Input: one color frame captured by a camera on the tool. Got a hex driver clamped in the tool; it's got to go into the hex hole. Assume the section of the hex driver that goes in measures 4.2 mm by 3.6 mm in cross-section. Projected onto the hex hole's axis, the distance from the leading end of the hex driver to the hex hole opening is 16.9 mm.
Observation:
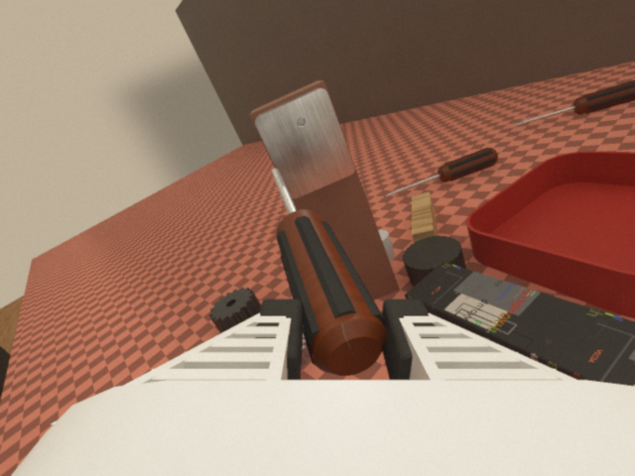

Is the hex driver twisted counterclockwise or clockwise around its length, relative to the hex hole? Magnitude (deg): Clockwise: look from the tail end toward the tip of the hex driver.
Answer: Can't tell exactly from this view: somewhere between 45° clockwise and 13° clockwise. I'd look again from closer, or from another side.

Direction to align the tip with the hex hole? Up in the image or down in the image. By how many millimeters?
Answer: 24.1 mm up

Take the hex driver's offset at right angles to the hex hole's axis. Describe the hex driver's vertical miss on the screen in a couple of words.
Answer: Too far down

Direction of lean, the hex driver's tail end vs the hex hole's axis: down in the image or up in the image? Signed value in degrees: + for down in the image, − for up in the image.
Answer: +7

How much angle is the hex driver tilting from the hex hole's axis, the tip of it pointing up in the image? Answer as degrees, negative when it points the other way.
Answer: +7

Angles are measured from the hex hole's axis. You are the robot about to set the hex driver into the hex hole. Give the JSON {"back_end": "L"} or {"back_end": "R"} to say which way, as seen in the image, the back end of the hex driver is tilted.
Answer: {"back_end": "R"}

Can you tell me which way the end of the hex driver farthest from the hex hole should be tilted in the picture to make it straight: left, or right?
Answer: Left
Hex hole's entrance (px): (301, 122)
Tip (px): (274, 171)
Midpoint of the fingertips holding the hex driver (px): (341, 321)
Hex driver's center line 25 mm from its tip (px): (282, 189)
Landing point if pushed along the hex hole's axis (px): (275, 164)
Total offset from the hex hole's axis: 29.1 mm
